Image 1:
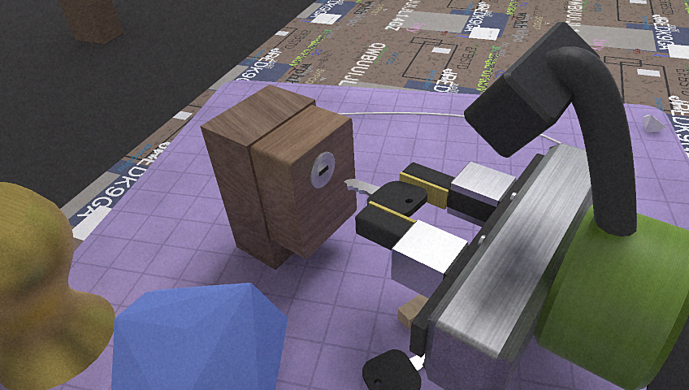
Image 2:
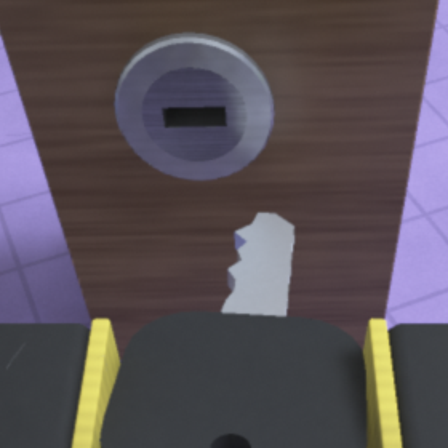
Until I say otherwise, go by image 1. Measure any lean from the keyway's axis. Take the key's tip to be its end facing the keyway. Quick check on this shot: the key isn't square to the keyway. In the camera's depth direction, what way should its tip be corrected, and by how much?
Toward the camera, 11°
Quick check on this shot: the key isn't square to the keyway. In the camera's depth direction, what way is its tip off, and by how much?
Away from the camera, 11°
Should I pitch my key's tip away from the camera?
No.
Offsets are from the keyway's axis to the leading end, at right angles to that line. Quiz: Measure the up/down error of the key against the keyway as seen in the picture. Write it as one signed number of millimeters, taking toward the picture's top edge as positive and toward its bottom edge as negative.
-1.3 mm
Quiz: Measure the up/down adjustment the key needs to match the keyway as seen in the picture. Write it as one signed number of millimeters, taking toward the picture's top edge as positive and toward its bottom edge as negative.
+1.3 mm
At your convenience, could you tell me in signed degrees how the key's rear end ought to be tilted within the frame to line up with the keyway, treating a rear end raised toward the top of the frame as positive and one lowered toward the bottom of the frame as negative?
-4°
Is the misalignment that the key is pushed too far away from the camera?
Yes
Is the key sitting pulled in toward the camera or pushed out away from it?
Pushed out away from the camera, 14.8 mm.
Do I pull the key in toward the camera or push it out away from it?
Pull it in toward the camera, 14.8 mm.
